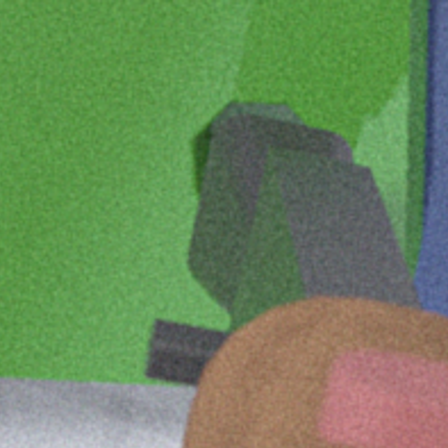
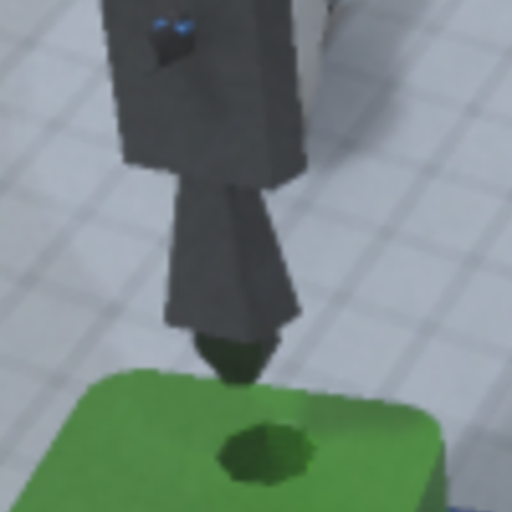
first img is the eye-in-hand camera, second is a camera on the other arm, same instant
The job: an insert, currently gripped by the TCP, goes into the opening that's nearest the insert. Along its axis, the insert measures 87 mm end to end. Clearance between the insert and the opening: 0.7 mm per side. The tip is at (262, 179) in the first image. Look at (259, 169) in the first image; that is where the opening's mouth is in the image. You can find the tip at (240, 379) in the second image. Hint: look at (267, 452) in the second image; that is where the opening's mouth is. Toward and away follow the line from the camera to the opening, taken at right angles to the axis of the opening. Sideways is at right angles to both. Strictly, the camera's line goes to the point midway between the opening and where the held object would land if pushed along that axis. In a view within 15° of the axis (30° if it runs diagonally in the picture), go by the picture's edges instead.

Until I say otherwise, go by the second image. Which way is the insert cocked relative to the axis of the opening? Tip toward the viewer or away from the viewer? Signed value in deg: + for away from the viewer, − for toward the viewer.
-12

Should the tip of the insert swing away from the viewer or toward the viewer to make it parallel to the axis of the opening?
away

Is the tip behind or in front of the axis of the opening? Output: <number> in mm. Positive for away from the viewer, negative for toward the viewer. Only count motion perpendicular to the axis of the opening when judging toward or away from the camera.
2.4

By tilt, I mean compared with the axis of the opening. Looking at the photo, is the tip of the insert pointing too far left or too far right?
It's pointing too far left.

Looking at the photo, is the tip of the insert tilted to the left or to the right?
To the left.

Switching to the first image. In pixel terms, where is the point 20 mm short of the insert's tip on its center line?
(282, 270)

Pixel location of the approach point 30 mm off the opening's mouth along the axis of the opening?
(193, 327)

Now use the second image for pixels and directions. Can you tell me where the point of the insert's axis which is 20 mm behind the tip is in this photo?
(220, 207)

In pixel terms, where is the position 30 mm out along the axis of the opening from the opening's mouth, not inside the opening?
(232, 228)

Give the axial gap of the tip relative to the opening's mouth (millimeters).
8.8

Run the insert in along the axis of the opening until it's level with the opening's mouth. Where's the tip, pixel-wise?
(250, 440)

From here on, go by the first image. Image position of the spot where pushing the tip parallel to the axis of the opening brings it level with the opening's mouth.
(279, 139)

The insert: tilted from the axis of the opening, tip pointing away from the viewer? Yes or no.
yes

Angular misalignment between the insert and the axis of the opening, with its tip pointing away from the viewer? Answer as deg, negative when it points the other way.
8
